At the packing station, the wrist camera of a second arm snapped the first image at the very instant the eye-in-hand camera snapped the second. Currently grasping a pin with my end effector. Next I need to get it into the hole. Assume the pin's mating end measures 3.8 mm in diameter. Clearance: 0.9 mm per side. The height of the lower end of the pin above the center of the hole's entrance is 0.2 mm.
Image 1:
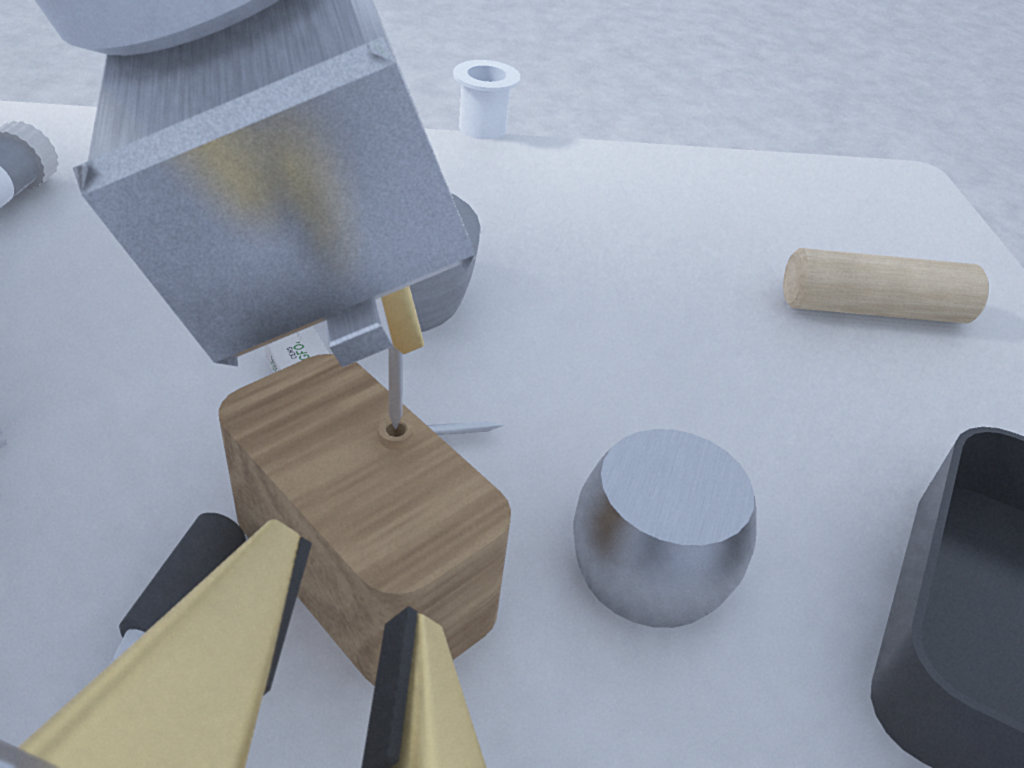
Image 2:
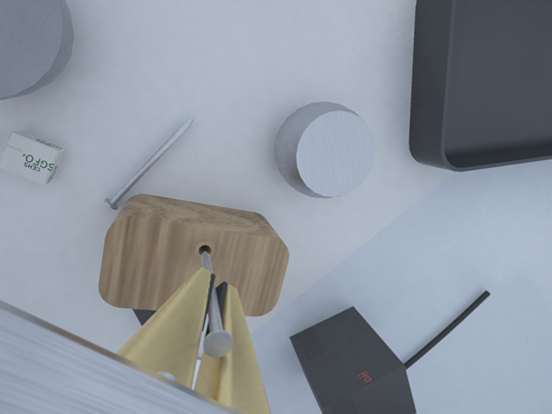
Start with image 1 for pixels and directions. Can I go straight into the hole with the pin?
Yes. It's lined up and straight, so slide it straight in.
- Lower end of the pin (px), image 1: [395, 428]
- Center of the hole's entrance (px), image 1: [395, 428]
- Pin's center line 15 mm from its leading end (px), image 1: [395, 388]
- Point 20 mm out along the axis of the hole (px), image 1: [396, 375]
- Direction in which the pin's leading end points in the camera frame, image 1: [-0.09, 0.74, 0.66]
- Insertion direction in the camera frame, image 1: [-0.09, 0.74, 0.66]
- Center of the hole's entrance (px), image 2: [204, 251]
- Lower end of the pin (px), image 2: [204, 251]
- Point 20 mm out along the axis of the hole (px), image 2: [207, 270]
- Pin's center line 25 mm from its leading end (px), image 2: [208, 276]
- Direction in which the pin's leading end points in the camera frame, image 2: [-0.26, -0.27, 0.93]
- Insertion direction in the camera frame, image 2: [-0.26, -0.27, 0.93]
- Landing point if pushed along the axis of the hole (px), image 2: [204, 251]
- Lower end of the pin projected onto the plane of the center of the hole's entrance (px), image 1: [395, 428]
